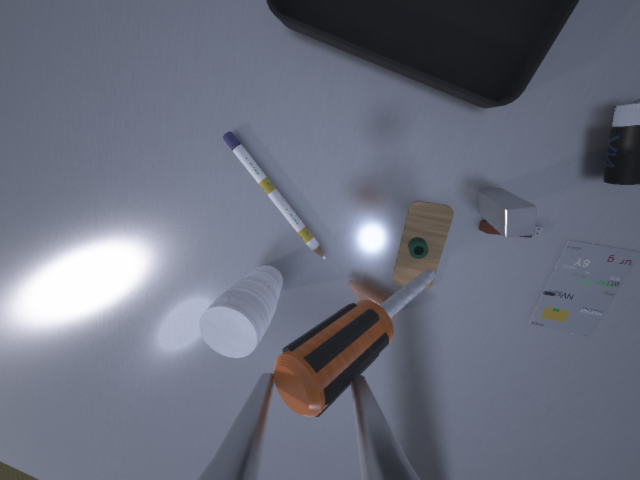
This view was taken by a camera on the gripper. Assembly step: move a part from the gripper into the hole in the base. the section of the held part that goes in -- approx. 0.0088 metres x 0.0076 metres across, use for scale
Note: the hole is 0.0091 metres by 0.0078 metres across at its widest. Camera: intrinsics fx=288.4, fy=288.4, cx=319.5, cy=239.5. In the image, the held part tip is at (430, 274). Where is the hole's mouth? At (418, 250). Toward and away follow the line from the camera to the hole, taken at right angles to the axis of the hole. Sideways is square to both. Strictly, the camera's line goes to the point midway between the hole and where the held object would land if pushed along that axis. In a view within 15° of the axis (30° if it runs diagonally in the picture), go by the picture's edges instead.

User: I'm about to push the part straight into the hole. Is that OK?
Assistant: No. Swing the part's tail end 27° right and 14° to the far side, pivoting on its tip. Twist it 5° clockwise, as seen from its tail end. Shift the part 3 mm left and 1 mm to the far side. Then slide it straight in.
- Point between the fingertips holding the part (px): (312, 378)
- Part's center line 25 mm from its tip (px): (414, 287)
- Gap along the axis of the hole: 46 mm
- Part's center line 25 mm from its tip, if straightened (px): (436, 293)
